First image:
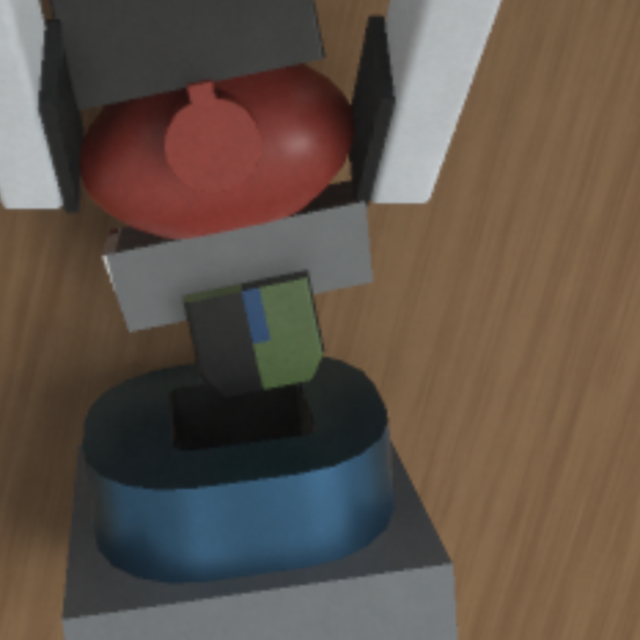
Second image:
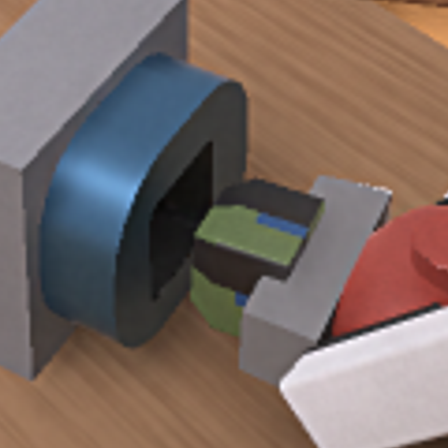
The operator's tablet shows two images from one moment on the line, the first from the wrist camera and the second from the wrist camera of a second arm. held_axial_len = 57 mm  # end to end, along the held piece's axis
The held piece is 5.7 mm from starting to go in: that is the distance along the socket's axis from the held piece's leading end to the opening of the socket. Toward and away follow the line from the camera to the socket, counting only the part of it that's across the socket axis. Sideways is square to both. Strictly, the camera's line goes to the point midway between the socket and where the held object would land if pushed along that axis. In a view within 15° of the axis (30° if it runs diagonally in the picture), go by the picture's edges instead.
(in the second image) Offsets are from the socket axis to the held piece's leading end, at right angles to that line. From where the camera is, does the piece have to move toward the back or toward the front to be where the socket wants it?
back
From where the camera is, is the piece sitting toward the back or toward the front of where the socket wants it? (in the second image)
front
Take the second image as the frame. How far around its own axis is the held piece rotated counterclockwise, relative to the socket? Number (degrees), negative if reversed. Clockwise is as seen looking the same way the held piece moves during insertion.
-4
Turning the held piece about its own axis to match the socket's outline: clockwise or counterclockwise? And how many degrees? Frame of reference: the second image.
counterclockwise, 4°
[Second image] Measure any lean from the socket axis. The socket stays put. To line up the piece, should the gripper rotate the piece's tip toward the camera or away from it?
Rotate the tip 5° away from the camera.
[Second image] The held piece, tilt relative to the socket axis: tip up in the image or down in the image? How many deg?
down, 4°
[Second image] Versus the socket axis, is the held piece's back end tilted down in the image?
no
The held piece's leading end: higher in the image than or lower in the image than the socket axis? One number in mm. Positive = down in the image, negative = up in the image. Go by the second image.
1.4
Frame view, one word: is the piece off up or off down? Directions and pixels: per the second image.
down
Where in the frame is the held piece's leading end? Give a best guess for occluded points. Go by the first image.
[265, 368]
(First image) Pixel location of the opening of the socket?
[238, 409]
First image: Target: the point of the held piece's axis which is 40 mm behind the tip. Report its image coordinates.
[193, 38]
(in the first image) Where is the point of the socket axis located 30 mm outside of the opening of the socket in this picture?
[214, 169]
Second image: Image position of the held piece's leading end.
[208, 243]
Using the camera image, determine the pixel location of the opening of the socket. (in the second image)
[182, 220]
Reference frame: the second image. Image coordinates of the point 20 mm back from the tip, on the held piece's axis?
[360, 294]
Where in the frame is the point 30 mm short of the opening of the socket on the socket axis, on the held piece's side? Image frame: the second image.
[397, 312]
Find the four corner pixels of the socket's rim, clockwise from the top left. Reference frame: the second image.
[212, 137], [210, 227], [151, 304], [150, 212]
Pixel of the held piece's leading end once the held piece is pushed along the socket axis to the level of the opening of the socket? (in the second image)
[168, 226]
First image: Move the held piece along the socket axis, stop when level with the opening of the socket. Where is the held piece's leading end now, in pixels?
[269, 412]
